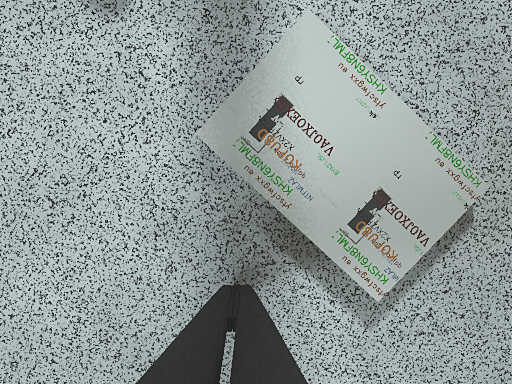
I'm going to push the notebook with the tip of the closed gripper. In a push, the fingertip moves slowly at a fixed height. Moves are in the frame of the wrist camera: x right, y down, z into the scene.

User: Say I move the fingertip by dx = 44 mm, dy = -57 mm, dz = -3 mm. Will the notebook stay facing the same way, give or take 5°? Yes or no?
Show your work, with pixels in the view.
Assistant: The push goes from (236, 289) to (310, 195).
In the view, it goes mostly up.
The center of mass is at (341, 161).
The push's line passes through the center of mass.
Pushing up, through the center of mass, slides it with almost no turn.
Answer: Yes
